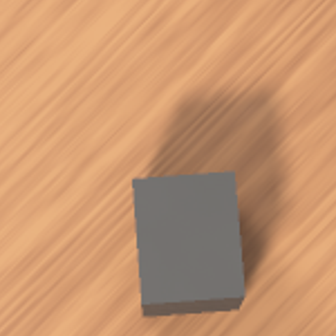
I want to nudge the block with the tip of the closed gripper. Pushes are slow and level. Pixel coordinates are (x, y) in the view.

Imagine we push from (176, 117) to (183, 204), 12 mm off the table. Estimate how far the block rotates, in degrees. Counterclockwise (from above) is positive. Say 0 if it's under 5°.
0
